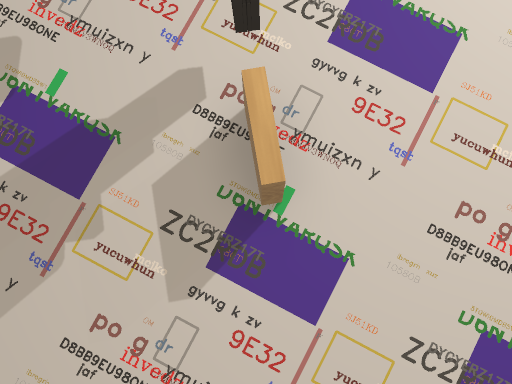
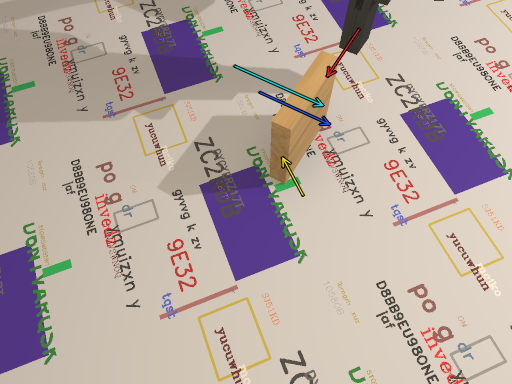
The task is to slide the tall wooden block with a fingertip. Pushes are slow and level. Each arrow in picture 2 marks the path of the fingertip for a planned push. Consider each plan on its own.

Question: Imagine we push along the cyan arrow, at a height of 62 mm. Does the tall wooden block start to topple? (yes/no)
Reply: yes

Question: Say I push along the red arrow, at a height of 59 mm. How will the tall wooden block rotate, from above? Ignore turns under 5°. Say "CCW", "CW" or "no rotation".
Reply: no rotation
